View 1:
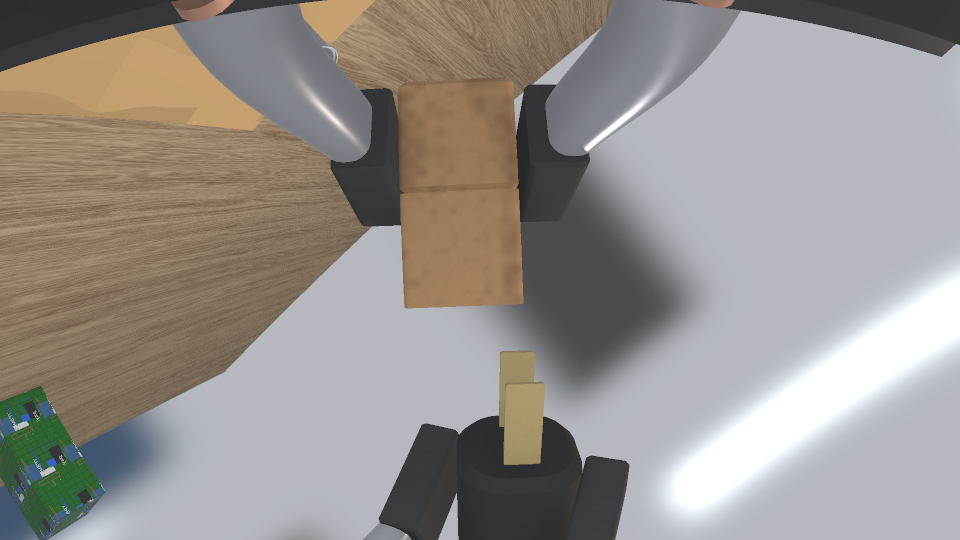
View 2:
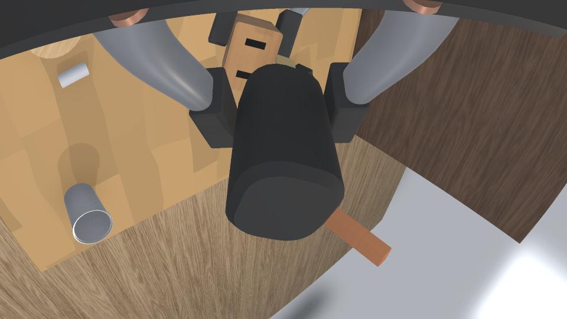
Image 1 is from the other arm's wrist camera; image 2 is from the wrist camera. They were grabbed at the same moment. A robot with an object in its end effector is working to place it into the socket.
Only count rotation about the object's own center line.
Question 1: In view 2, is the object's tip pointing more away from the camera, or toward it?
Away
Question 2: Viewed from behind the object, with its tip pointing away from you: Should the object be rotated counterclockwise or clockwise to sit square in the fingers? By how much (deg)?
Counterclockwise, 23°
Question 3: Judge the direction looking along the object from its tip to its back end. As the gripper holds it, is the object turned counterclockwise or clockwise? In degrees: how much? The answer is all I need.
Counterclockwise, 23°
